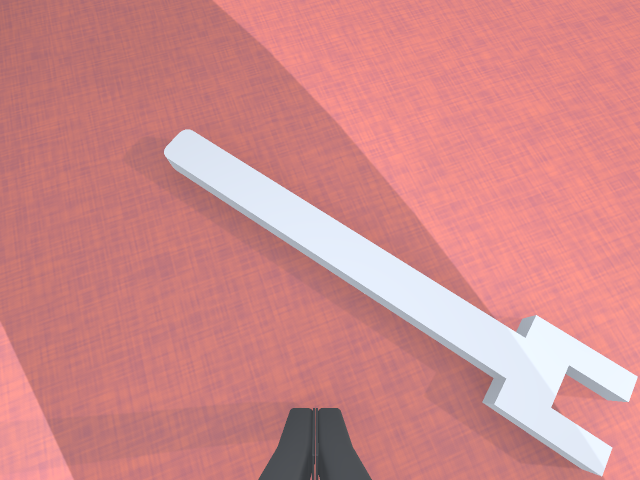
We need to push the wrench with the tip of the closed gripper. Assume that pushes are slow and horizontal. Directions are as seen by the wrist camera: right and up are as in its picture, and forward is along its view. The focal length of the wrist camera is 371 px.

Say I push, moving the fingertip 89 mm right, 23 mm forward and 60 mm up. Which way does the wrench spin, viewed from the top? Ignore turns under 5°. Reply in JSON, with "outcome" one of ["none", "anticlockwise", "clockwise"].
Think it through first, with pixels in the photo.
The push goes from (315, 423) to (552, 232).
In the photo, it goes mostly right.
The center of mass is at (387, 280).
The push's line passes below the center of mass.
Pushing right, below the center of mass, turns it counterclockwise.
Answer: {"outcome": "anticlockwise"}

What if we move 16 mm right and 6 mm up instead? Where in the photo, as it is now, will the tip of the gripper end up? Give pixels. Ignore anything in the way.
(367, 405)

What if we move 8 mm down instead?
(315, 448)

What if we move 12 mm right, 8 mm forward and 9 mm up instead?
(352, 385)
